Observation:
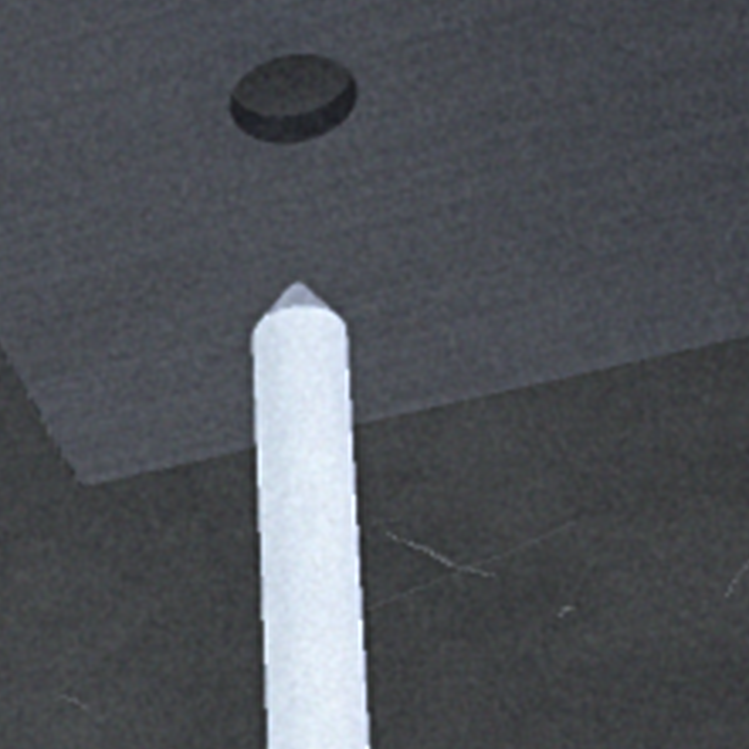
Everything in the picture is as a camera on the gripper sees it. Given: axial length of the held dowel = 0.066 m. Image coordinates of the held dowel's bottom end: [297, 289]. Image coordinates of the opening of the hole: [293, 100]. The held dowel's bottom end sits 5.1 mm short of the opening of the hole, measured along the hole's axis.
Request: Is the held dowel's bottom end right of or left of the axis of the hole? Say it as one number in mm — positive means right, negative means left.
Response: -0.8
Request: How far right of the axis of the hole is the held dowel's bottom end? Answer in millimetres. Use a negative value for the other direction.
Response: -0.8
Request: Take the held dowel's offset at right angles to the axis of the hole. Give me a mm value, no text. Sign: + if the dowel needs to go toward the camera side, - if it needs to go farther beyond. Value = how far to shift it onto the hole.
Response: 8.5
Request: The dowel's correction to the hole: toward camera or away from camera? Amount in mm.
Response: Toward camera, 8.5 mm.
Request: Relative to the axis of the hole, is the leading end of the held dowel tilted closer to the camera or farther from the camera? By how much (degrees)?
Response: Farther, 1°
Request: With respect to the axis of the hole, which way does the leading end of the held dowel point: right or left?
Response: Right
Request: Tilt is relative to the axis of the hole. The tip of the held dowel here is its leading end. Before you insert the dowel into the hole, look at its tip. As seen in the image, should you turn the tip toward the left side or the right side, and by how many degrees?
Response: The left side, 3 degrees
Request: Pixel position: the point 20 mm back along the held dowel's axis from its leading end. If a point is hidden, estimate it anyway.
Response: [312, 620]
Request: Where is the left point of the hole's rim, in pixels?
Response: [229, 110]
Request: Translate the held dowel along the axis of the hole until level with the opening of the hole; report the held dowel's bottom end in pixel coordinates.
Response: [289, 210]
